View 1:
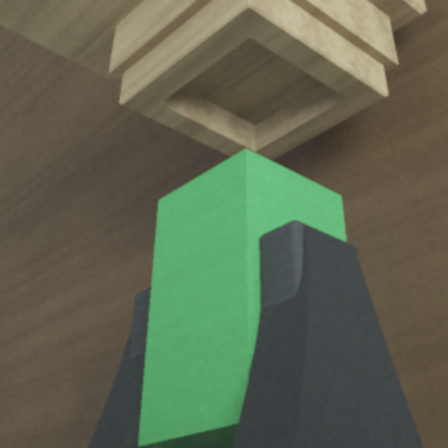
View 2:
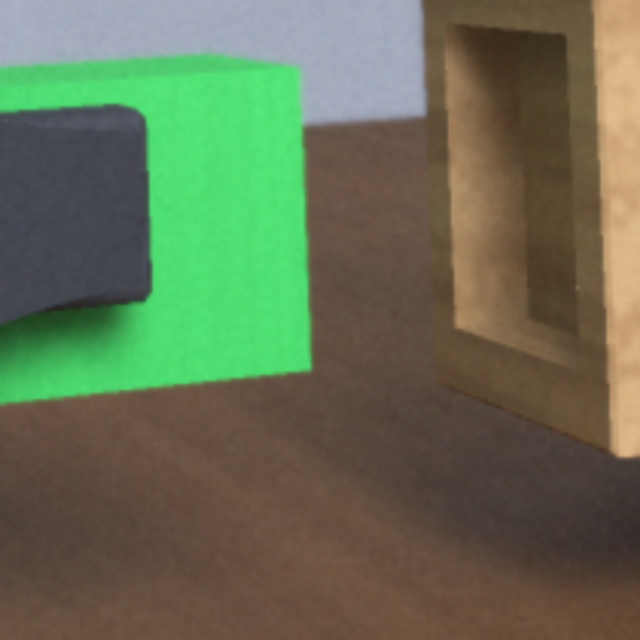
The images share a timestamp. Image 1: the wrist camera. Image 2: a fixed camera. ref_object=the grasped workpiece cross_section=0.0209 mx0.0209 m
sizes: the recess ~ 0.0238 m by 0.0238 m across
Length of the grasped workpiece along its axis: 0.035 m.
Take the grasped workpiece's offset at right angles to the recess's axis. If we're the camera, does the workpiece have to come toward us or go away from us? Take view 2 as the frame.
toward us
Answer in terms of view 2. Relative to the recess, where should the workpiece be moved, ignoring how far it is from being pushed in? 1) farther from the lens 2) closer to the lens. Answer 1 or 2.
2
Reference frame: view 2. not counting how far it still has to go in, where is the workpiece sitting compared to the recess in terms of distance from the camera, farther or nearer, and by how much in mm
farther, 0.9 mm
